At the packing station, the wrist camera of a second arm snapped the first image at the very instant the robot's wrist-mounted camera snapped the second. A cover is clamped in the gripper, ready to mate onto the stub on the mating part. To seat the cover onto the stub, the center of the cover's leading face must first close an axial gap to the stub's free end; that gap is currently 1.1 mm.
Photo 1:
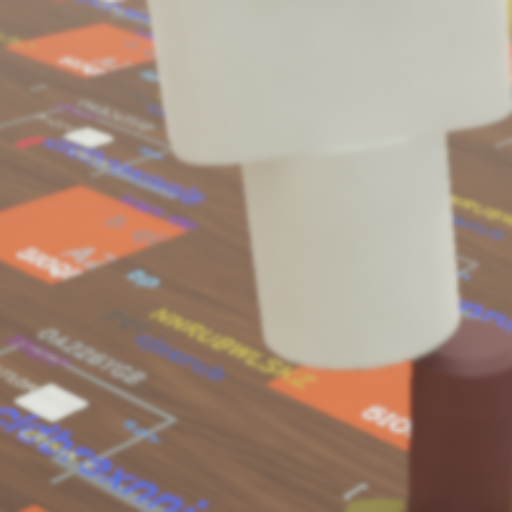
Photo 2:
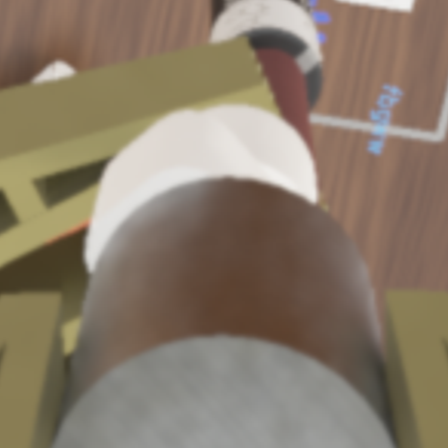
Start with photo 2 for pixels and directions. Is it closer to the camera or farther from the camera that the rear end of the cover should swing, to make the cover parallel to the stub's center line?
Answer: Farther
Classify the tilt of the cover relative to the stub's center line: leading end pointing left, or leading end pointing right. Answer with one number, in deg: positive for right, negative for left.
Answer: +1
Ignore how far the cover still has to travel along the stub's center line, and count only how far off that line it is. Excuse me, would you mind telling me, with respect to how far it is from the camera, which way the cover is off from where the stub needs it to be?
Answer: Too near the camera
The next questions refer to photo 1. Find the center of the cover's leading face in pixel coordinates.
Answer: (362,326)
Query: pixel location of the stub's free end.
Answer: (467,338)
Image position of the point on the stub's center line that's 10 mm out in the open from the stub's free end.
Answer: (472,201)
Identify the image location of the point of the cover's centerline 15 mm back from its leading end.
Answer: (339,112)
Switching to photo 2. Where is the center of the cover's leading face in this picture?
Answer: (234,181)
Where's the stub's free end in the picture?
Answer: (279,242)
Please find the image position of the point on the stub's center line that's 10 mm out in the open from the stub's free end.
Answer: (283,298)
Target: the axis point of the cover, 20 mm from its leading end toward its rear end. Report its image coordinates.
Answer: (231,269)
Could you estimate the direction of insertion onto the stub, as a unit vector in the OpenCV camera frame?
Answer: [0.03, -0.31, 0.95]
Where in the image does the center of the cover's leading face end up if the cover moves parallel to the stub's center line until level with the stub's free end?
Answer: (234,175)
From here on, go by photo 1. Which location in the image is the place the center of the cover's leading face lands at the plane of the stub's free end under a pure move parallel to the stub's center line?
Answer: (362,341)
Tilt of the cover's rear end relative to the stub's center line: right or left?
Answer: Left
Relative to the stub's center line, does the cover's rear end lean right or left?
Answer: Left
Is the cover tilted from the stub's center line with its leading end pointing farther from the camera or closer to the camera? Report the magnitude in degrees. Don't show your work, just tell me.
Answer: 1° closer
